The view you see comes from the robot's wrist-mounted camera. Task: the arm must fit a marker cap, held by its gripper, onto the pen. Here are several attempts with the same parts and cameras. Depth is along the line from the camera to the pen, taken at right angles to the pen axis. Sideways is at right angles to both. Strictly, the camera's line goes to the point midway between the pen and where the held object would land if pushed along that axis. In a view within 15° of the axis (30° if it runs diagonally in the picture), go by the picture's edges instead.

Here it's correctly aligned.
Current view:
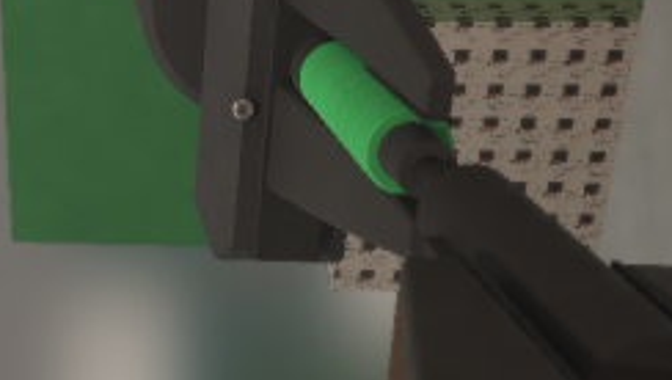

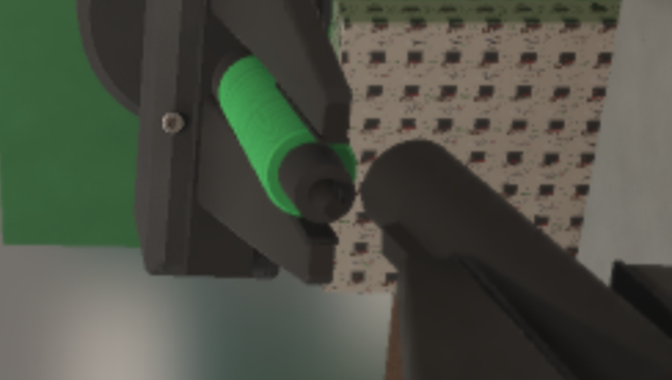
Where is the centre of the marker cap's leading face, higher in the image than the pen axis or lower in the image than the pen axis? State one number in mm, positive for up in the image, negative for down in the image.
5.4
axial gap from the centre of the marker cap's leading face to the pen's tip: 5.0 mm

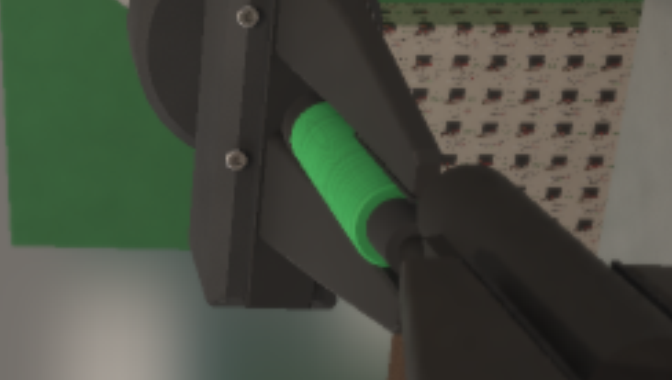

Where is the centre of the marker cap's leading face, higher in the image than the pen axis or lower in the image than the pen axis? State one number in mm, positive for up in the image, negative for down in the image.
12.3
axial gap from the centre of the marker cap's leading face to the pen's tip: 10.1 mm

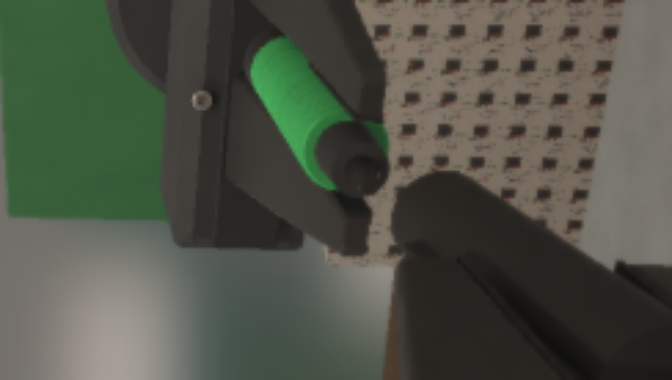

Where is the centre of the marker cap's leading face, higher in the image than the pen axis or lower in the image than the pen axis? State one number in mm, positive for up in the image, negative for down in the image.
0.8
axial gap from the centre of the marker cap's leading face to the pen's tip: 16.5 mm

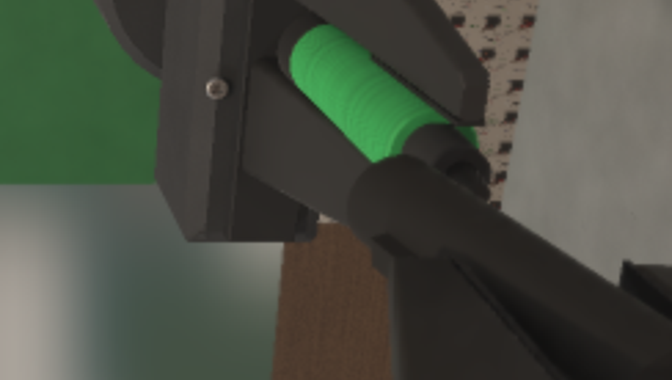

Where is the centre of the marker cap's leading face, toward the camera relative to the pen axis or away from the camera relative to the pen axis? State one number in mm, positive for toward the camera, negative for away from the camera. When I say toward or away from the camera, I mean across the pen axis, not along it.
9.5
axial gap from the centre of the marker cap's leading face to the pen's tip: 1.1 mm
